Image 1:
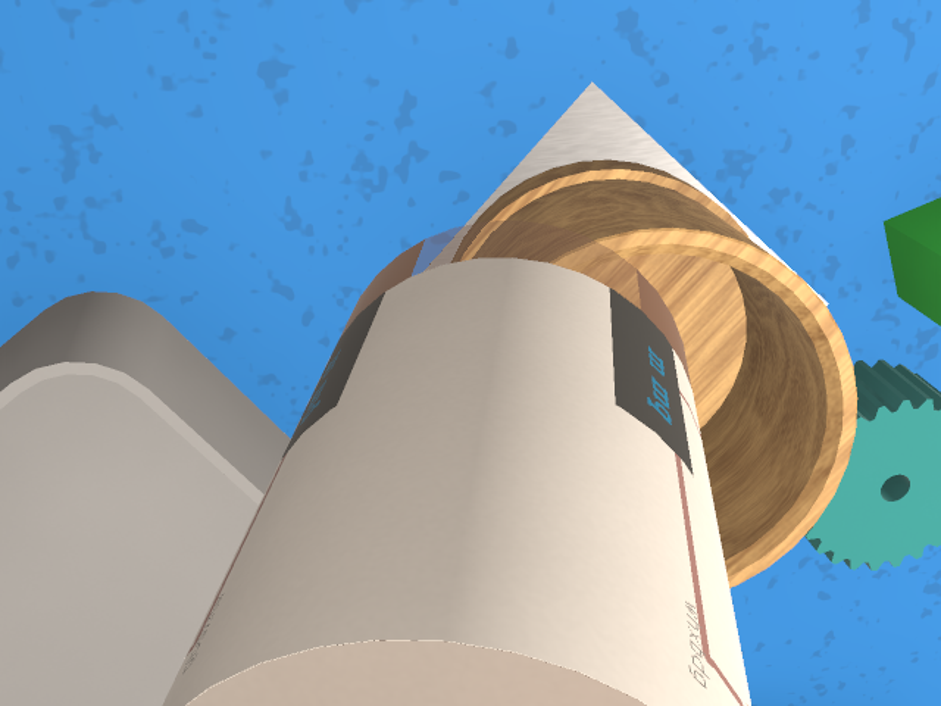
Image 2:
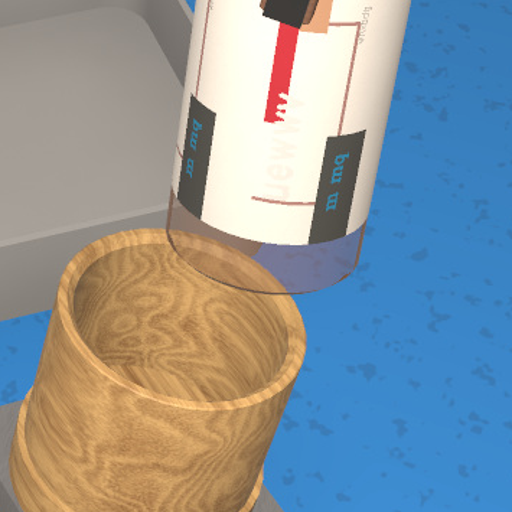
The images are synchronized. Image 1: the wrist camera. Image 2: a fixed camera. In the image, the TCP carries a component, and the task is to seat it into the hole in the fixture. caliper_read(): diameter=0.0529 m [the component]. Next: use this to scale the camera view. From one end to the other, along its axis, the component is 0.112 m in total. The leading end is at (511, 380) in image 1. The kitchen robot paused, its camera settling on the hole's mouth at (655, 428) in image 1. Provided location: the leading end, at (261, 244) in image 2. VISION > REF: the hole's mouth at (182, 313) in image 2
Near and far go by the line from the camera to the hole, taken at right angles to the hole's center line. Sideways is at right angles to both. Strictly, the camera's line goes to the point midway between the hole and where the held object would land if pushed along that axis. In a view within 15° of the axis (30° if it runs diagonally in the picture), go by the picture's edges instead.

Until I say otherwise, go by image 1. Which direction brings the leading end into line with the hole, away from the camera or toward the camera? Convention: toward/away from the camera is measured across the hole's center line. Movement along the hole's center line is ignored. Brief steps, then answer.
Image 1: leading end at (511, 380), hole at (655, 428)
Image 2: leading end at (261, 244), hole at (182, 313)
Let g be the gap along the axis, d the offset away from image 1's camera, and s the offset to the right in image 1
s ≈ -18.7 mm
In image 1 it looks -16.4 mm out along the axis: 0.41 g + 0.9 d + 0.11 s = -16.4
In image 2 it looks 24.5 mm out along the axis: 0.74 g - 0.2 d - 0.64 s = 24.5
Solving: g = 11.2 mm, d = -21.1 mm
Answer: Away
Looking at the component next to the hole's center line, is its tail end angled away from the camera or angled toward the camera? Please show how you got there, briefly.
Leading end at (511, 380)
50 mm back along its center line: (483, 586)
If it were straight, that would be at (541, 529)
The difference has a component of 37.5 px away from the camera
At about 8.17 px/mm, that's 37.5 / 8.17 = 4.6 mm
Its tail end leans asin(4.6 / 50) = 5° that way, so its leading end points toward the camera
Answer: Away
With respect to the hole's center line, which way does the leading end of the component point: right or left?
Right
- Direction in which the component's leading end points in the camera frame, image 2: [-0.07, 0.87, 0.48]
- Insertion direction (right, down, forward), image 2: [-0.16, 0.77, 0.62]
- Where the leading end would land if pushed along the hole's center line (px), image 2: (250, 274)
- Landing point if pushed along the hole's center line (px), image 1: (506, 357)
